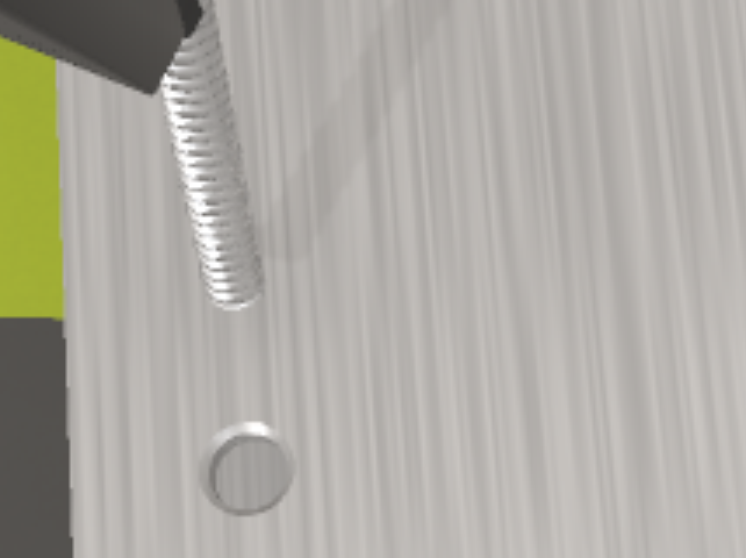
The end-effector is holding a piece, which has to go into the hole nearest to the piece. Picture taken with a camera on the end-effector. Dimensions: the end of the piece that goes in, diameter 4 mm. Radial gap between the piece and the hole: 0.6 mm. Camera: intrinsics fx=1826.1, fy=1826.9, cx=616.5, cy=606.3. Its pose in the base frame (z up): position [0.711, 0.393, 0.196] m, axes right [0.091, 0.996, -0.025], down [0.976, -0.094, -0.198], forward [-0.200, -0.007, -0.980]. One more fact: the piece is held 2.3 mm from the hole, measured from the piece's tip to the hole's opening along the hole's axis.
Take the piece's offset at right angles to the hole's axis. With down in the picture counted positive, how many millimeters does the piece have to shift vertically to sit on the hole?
11 mm

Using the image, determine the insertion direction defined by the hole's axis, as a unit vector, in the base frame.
[0.00, 0.00, -1.00]

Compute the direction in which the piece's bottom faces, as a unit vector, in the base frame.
[0.37, -0.09, -0.93]

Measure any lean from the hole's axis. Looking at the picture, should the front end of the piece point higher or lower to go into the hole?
higher

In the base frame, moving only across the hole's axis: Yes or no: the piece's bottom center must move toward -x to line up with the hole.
No

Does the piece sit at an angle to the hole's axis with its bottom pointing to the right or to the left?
Left

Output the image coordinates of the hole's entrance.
[246, 469]

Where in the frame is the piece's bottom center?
[235, 289]

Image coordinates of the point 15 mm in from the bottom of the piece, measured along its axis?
[198, 107]

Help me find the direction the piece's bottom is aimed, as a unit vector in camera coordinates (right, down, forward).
[-0.03, 0.55, 0.83]

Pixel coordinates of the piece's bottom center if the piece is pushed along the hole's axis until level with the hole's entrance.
[243, 302]

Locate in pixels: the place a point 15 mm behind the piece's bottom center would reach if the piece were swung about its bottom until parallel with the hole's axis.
[174, 191]
